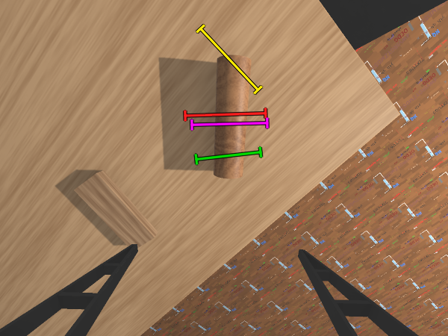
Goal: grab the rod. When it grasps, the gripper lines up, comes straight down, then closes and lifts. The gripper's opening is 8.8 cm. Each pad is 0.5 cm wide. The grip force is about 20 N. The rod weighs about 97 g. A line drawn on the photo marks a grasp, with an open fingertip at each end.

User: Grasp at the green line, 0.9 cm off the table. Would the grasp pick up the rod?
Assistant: Yes.
